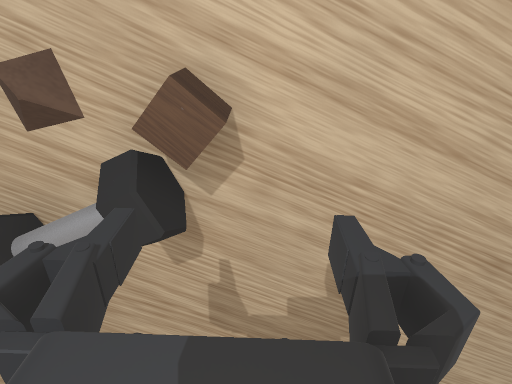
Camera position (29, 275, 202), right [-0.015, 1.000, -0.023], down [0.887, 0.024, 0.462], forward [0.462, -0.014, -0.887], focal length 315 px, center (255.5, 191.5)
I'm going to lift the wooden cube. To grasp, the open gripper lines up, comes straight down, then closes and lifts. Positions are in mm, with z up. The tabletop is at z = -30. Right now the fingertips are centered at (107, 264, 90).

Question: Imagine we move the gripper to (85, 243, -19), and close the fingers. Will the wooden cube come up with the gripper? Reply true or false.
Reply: false

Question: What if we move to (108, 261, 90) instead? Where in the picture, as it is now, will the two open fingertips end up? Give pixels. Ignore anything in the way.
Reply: (131, 231) and (322, 237)

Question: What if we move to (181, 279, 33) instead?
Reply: (205, 270) and (323, 274)

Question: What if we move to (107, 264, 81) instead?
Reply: (145, 217) and (327, 223)

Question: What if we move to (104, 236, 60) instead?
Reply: (102, 189) and (264, 194)

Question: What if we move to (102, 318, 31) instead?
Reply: (264, 168) and (405, 172)

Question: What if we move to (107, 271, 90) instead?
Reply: (154, 229) and (347, 236)
